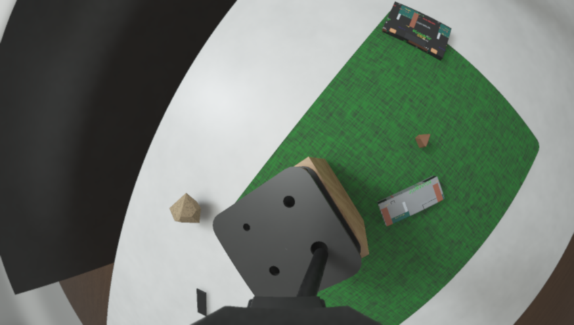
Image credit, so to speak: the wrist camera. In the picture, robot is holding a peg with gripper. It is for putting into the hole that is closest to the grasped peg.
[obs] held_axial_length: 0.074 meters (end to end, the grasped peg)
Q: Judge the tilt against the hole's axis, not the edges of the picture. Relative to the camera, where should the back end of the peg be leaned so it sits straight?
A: Toward the camera

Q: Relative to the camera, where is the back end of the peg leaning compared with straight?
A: Away from the camera

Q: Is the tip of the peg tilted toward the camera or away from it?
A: toward

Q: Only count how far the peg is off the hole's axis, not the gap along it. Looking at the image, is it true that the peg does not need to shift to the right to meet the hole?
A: Yes
